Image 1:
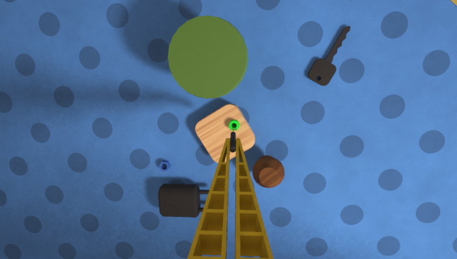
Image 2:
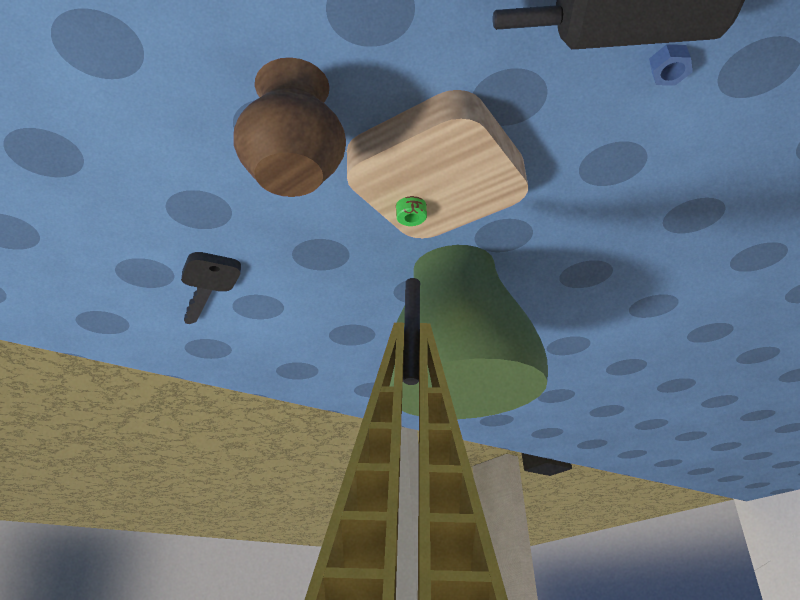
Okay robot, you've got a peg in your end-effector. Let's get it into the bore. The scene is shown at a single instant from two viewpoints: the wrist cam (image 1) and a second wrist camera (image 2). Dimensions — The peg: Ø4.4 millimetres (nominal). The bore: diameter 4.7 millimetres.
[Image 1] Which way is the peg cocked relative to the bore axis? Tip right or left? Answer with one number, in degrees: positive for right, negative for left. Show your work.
Tip at x=233, y=134
30 mm back along its center line: x=232, y=147
If it were straight, that would be at x=229, y=142
The difference has a component of 3.2 px right
At about 1.43 px/mm, that's 3.2 / 1.43 = 2.2 mm
Its tail end leans asin(2.2 / 30) = 4° that way, so its tip points left
Answer: -4

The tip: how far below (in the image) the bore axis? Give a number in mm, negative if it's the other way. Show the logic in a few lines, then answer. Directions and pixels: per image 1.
Tip at x=233, y=134, bore at x=234, y=125
Gap along the axis ≈ 25.1 mm
Pushed straight in, it lands at x=235, y=128
Its miss has a component of 2.7 px down in the image
Scale that way ≈ 1.09 px/mm
Offset = 2.7 / 1.09 = 2.5 mm
Answer: +2.5

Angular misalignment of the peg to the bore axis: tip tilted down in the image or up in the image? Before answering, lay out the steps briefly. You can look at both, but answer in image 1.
Tip at x=233, y=134
30 mm back along its center line: x=232, y=147
If it were straight, that would be at x=229, y=142
The difference has a component of 4.8 px down in the image
At about 1.39 px/mm, that's 4.8 / 1.39 = 3.5 mm
Its tail end leans asin(3.5 / 30) = 7° that way, so its tip points up in the image
Answer: Up
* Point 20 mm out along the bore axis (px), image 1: x=232, y=129
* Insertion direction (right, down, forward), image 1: [0.10, -0.19, 0.98]
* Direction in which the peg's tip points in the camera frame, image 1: [0.02, -0.30, 0.95]
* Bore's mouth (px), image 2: x=411, y=218
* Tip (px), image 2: x=412, y=281
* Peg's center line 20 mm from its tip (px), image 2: x=411, y=338
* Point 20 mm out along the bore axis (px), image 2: x=415, y=271
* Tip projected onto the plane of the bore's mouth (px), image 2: x=408, y=213

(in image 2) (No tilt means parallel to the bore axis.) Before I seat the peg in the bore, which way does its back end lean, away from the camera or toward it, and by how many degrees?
Toward the camera, by 7 degrees.

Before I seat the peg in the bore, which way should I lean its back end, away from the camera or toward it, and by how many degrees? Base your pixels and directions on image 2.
Away from the camera, by 7 degrees.

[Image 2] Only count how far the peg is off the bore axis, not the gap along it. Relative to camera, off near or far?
Near

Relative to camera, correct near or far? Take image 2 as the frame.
Far
